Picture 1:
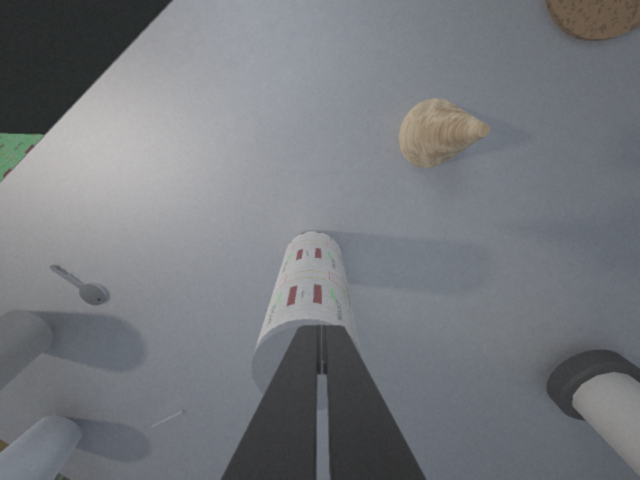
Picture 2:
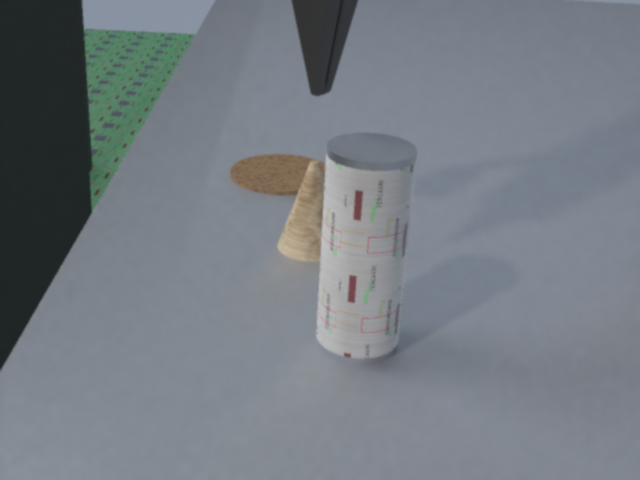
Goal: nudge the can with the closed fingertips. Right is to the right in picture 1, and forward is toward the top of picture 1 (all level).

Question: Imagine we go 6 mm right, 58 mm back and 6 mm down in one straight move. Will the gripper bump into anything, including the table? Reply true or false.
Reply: false
